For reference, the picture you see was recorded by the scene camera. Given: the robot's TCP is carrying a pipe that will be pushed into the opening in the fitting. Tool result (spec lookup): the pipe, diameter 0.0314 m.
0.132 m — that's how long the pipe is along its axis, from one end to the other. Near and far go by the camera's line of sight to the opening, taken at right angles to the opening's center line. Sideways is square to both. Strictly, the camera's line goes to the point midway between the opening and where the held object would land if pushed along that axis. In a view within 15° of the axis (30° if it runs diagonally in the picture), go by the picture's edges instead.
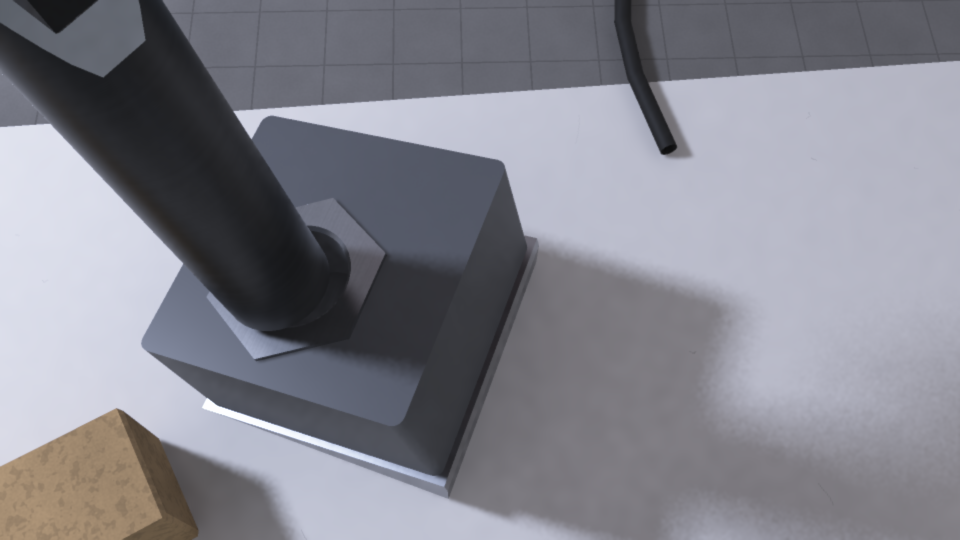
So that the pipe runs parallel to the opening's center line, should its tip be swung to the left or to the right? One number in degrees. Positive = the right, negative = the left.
1
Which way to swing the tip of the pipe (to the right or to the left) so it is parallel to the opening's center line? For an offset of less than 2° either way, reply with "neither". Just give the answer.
neither
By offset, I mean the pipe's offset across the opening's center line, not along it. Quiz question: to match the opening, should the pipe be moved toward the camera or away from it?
Away from it
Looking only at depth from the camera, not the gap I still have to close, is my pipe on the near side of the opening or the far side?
It's on the near side.
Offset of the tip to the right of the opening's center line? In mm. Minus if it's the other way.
-5.1
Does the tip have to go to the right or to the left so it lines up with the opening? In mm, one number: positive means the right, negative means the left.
5.1
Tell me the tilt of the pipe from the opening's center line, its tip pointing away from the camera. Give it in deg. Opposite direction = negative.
2
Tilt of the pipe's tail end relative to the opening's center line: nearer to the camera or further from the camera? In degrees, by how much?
2° nearer
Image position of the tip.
[276, 280]
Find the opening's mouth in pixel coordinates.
[295, 275]
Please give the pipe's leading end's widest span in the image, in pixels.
111
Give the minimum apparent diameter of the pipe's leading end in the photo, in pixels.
90
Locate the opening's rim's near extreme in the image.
[323, 310]
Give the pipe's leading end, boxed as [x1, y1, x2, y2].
[224, 233, 329, 330]
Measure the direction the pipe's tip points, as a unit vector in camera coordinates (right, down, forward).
[0.15, 0.45, 0.88]
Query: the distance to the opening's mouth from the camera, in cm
26.9 cm
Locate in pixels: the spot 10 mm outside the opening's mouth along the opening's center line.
[282, 258]
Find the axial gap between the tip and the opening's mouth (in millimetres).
4.4
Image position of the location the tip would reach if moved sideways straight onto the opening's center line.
[289, 268]
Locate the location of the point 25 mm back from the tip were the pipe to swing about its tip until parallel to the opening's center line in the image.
[240, 237]
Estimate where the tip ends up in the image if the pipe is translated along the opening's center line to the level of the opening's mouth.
[282, 287]
